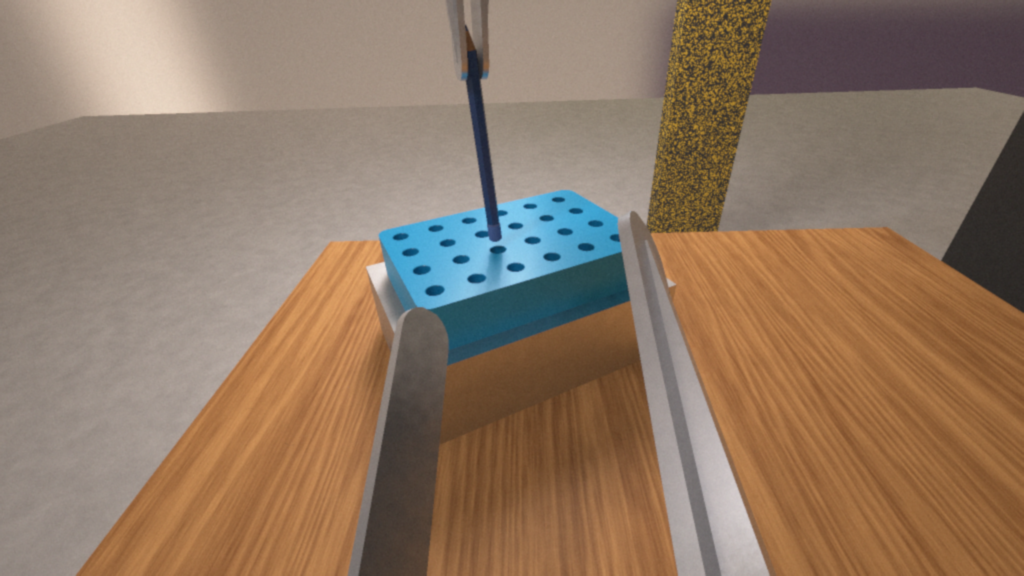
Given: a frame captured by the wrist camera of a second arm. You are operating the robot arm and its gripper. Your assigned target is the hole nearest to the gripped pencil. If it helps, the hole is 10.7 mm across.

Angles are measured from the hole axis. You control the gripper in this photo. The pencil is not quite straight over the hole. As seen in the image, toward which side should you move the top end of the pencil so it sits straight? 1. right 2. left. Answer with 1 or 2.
1

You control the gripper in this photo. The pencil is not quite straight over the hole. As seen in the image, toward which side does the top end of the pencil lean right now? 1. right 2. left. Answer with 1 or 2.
2

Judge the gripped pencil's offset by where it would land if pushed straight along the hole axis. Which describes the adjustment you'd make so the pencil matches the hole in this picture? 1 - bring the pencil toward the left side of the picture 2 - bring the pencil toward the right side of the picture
2

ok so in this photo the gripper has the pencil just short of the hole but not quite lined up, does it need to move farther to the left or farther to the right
farther to the right

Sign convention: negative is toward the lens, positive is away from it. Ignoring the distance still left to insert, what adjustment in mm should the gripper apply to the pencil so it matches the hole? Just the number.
-4

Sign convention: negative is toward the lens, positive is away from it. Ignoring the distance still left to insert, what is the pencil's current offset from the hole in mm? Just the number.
4
